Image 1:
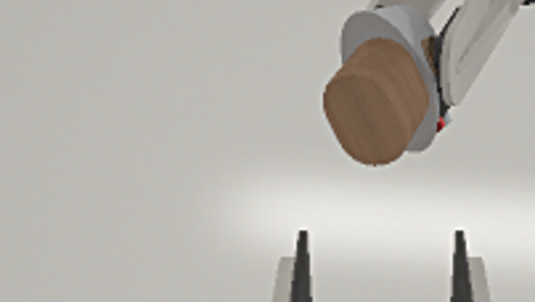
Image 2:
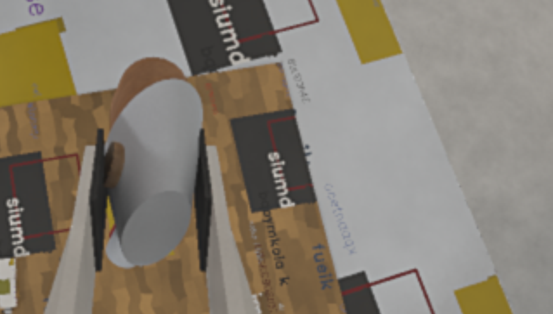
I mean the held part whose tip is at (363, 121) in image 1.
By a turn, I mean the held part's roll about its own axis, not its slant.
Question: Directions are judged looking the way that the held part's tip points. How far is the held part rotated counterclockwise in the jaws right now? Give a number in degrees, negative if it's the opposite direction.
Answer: -21

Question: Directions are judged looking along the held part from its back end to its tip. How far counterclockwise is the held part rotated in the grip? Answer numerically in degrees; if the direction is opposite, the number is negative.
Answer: -21

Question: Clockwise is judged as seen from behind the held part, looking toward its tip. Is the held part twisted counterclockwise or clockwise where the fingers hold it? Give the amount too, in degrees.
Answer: Clockwise, 21°
